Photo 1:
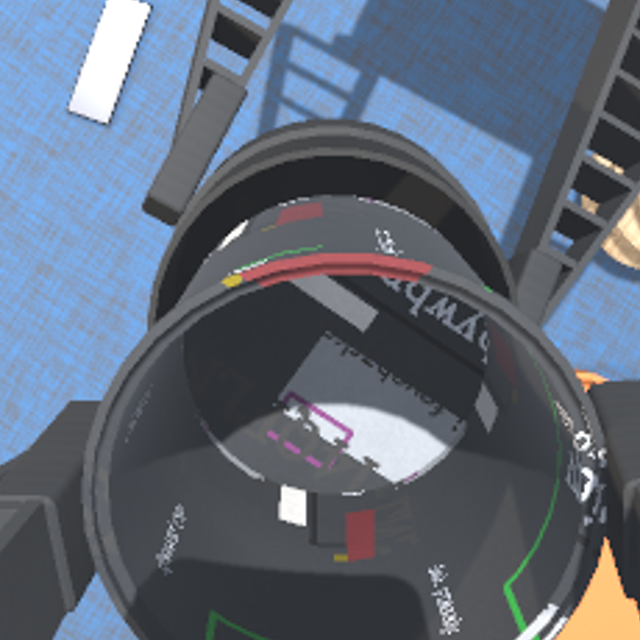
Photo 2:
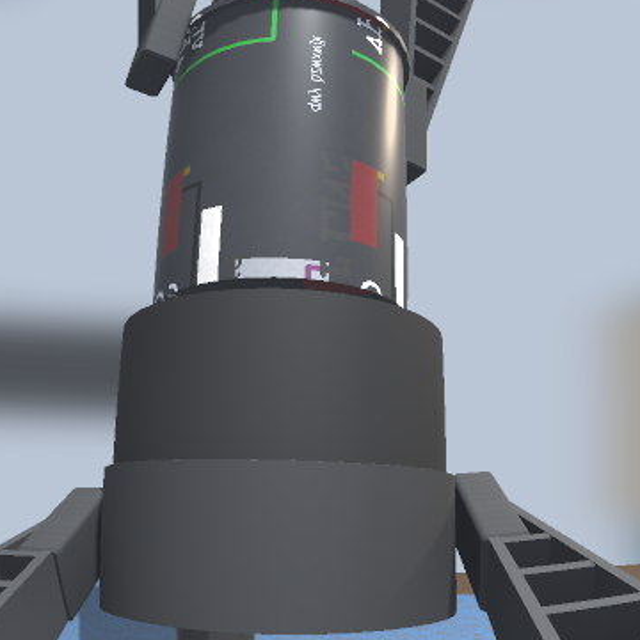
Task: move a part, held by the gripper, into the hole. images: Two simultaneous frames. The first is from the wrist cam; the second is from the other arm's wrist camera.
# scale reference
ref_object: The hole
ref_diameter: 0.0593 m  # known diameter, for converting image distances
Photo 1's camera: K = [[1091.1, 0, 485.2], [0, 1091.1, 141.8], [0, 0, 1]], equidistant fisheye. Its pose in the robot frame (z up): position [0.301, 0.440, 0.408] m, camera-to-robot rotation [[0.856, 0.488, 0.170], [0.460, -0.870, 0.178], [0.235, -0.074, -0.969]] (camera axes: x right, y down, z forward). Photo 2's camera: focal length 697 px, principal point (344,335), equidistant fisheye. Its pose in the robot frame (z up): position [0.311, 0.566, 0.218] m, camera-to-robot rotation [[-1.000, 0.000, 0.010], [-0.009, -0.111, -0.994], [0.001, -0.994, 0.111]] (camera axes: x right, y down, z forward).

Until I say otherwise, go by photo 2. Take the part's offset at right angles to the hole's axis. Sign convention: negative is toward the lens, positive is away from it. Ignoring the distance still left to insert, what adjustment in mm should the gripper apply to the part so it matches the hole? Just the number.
-1.3

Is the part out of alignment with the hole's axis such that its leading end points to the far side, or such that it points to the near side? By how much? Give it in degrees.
0.2° to the far side

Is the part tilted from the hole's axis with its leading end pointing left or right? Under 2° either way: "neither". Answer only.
neither

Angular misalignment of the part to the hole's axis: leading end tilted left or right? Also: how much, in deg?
0.3° right
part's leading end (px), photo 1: (335,352)
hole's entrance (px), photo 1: (334,335)
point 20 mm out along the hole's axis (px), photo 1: (336,371)
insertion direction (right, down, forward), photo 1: [-0.15, -0.09, 0.99]
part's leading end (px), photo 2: (280,323)
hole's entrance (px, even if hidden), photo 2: (282,344)
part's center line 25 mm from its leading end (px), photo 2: (283,210)
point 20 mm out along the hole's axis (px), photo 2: (285,250)
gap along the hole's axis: 4.6 mm
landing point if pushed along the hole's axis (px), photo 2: (279,346)
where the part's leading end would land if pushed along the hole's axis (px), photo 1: (335,344)
